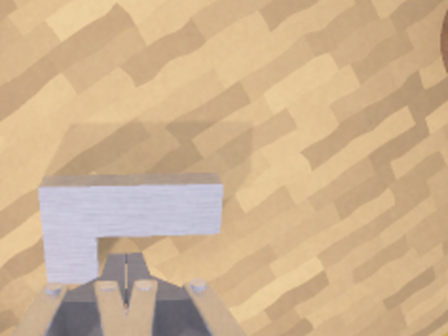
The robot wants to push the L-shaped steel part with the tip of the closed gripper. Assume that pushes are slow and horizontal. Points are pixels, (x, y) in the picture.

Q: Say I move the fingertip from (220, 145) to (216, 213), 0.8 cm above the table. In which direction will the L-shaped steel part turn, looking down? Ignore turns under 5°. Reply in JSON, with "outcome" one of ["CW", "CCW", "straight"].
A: {"outcome": "CW"}
